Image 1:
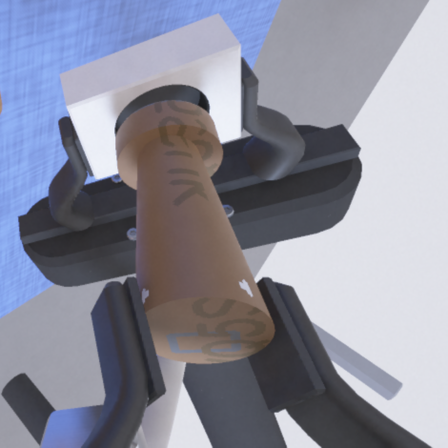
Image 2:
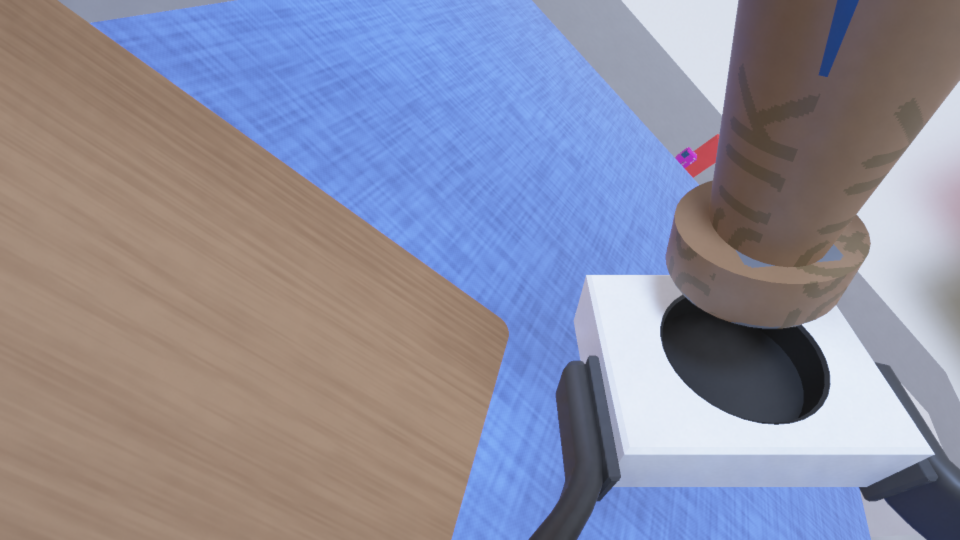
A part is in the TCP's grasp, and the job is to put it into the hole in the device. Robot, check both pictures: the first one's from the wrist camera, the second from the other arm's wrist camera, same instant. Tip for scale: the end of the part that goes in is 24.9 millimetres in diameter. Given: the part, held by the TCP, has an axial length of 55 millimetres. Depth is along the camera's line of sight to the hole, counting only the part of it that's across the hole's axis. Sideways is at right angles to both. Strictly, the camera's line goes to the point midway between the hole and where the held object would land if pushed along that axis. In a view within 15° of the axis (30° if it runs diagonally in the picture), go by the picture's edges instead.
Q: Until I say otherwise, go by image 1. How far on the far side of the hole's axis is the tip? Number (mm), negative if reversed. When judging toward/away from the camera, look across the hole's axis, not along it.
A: -7.2

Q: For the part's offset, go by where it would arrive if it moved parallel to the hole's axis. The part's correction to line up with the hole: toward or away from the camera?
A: Away

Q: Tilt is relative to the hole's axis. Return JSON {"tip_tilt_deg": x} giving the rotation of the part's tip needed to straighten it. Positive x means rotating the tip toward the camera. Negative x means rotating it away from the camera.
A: {"tip_tilt_deg": 5}

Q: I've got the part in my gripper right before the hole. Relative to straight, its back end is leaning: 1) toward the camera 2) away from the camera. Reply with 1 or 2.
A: 1

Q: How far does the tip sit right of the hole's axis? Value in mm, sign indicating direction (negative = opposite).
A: -0.9

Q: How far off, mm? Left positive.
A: 0.9 mm

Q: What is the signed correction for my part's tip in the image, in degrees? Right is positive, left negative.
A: -7°

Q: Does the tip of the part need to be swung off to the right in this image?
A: No.
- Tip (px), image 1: [163, 136]
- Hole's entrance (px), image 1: [161, 122]
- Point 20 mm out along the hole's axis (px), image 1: [181, 172]
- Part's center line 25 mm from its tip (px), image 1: [177, 208]
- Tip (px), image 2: [746, 271]
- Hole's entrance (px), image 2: [741, 348]
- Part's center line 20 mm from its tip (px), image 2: [790, 162]
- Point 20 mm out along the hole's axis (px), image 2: [805, 270]
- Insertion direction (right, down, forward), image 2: [0.00, 0.66, 0.75]
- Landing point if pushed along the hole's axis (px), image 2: [717, 314]
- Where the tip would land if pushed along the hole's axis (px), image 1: [151, 107]
